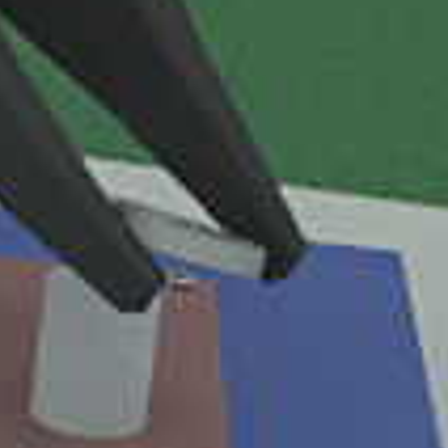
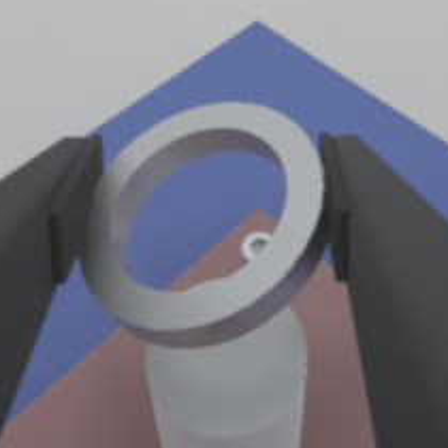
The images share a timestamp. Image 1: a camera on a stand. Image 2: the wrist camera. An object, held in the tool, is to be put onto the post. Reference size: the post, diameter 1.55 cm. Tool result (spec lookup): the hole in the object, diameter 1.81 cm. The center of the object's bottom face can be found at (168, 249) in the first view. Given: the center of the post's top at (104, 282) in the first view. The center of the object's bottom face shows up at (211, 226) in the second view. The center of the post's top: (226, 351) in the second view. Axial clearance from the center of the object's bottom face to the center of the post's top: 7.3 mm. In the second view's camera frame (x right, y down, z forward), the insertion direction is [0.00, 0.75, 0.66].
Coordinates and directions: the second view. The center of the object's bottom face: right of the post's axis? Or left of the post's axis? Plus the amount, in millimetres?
Left, 0.6 mm
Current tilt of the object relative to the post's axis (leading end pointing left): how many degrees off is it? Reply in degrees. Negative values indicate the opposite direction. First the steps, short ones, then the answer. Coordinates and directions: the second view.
Leading end at (211, 226)
10 mm back along its center line: (172, 166)
If it were straight, that would be at (206, 162)
The difference has a component of 34.5 px left
At about 11.12 px/mm, that's 34.5 / 11.12 = 3.1 mm
Its rear end leans asin(3.1 / 10) = 18° that way, so its leading end points right
Final answer: -18
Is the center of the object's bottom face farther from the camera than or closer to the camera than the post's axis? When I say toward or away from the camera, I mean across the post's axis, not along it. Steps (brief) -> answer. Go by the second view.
The second view: leading end at (211, 226), post at (226, 351)
The first view: leading end at (168, 249), post at (104, 282)
Let g be the gap along the axis, d the offset away from the second view's camera, and s the offset to the right in the second view
s ≈ -0.6 mm
In the second view it looks 11.5 mm out along the axis: 0.43 g + 0.9 d + 0.01 s = 11.5
In the first view it looks 5.3 mm out along the axis: 0.95 g - 0.19 d - 0.25 s = 5.3
Solving: g = 7.3 mm, d = 9.3 mm
Final answer: Farther
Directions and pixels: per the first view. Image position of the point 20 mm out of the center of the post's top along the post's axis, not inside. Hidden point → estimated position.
(122, 139)
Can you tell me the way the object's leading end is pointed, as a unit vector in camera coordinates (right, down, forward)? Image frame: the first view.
[-0.32, 0.94, 0.14]
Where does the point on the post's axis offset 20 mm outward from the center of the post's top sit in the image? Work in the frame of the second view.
(218, 232)
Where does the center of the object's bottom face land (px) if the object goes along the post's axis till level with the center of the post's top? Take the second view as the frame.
(214, 265)
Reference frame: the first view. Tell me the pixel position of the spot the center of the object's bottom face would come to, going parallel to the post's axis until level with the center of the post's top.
(161, 301)
